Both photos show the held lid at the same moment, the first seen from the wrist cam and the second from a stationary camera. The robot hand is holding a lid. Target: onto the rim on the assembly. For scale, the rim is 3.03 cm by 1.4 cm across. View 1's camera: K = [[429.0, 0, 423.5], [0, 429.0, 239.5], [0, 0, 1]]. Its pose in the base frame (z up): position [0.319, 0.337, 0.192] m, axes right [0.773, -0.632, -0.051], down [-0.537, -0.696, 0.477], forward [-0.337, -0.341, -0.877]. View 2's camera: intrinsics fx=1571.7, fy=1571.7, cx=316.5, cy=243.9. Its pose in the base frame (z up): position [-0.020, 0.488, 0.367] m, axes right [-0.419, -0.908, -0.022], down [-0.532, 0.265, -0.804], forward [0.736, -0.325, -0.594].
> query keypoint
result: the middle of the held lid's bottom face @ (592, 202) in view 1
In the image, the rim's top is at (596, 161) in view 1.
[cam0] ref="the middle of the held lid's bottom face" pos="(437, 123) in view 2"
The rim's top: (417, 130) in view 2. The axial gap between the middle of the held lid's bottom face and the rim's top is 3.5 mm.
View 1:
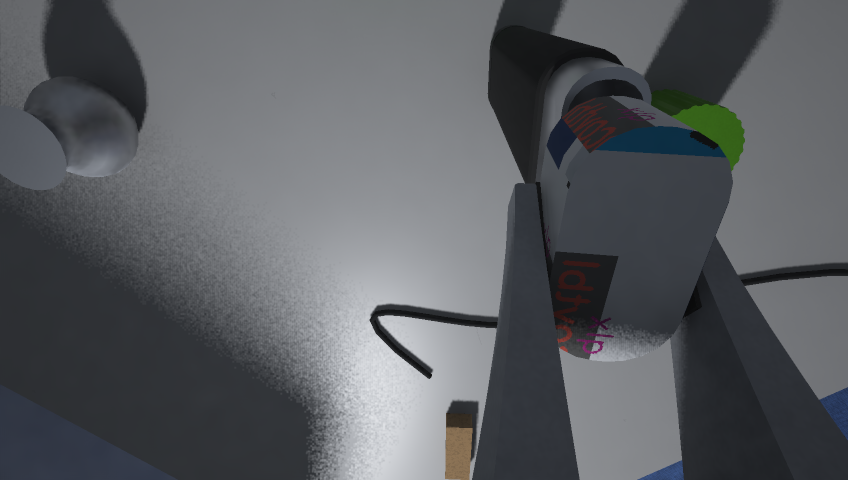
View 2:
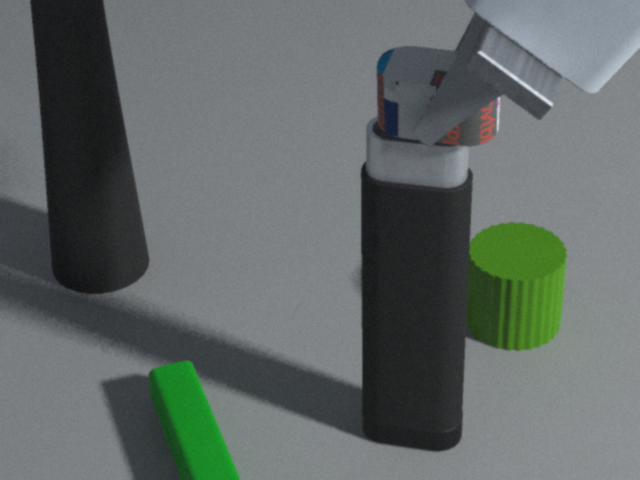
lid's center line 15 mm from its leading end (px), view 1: (618, 244)
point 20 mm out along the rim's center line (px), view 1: (643, 210)
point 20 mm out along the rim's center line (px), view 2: (418, 71)
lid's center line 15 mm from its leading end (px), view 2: (438, 80)
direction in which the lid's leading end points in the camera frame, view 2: [0.04, 0.77, 0.64]
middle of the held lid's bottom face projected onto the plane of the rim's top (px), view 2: (437, 134)
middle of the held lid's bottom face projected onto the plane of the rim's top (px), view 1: (587, 194)
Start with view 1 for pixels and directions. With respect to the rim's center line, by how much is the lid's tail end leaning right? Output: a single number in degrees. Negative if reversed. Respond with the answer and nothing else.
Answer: -3.2
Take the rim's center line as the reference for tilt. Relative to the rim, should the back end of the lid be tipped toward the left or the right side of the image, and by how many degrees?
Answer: Toward the right side, 3.2 degrees
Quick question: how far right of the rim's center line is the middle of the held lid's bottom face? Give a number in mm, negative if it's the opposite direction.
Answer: -0.6
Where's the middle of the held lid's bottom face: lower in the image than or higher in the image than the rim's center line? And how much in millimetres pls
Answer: lower, 6.1 mm
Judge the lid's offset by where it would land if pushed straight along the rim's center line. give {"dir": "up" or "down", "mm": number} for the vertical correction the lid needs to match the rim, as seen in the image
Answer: {"dir": "up", "mm": 6.1}
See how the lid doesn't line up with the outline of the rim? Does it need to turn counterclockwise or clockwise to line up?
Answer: counterclockwise
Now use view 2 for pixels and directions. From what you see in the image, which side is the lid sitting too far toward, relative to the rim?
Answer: The right
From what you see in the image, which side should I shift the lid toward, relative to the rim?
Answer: The left
